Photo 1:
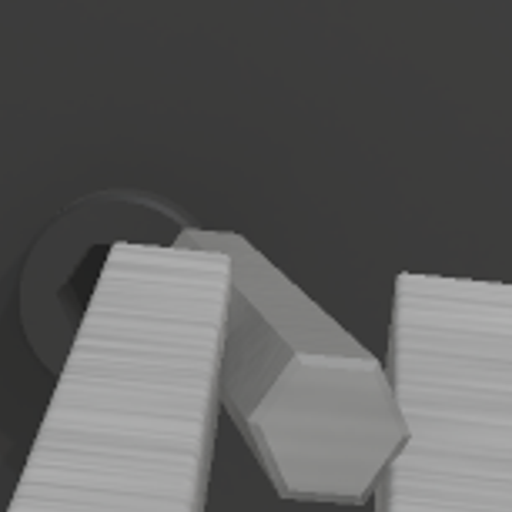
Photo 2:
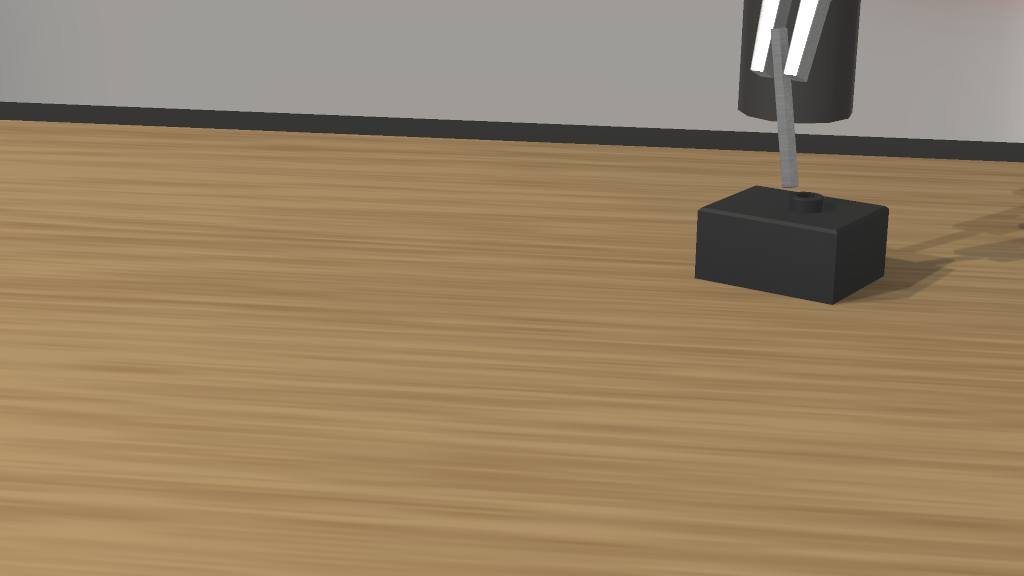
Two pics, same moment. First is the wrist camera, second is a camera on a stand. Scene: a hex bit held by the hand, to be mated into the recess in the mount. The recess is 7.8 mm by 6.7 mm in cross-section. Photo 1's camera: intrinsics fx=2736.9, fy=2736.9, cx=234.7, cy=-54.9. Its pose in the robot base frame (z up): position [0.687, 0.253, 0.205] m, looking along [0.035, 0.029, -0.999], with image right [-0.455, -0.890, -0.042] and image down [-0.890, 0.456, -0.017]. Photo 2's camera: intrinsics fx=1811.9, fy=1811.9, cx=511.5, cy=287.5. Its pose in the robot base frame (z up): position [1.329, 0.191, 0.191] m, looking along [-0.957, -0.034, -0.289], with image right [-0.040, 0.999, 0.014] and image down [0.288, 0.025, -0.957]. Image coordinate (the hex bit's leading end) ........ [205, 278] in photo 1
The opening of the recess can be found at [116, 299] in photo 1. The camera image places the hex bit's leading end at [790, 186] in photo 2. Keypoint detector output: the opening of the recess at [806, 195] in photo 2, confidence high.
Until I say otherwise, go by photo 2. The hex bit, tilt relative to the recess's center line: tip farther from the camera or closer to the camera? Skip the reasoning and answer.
Closer

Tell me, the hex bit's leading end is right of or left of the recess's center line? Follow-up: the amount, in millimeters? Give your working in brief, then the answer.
Tip at [790, 186], recess at [806, 195]
Gap along the axis ≈ 3.0 mm
Pushed straight in, it lands at [789, 194]
Its miss has a component of 16.5 px left
Scale that way ≈ 2.75 px/mm
Offset = 16.5 / 2.75 = 6.0 mm
=> Left, 6.0 mm

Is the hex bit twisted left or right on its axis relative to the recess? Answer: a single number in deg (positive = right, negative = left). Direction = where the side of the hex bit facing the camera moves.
-1
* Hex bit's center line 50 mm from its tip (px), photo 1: [305, 399]
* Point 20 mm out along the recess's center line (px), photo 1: [86, 339]
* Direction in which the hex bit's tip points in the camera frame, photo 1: [-0.10, 0.01, 1.00]
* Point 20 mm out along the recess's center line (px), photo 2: [809, 142]
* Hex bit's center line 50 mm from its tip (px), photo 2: [780, 51]
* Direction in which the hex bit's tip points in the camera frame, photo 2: [0.11, 0.97, 0.22]
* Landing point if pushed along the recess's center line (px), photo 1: [208, 273]

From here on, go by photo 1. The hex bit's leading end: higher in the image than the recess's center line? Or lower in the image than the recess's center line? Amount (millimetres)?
Higher, 1.6 mm

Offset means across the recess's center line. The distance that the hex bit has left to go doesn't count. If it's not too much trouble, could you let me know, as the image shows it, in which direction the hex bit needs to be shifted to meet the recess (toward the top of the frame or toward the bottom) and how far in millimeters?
Toward the bottom of the frame, 1.6 mm
